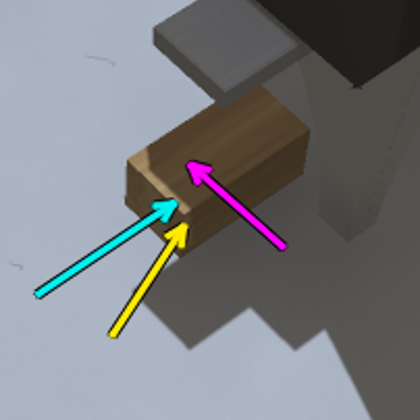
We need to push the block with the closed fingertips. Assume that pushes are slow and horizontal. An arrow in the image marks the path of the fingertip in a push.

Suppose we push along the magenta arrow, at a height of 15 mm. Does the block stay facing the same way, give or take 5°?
No.
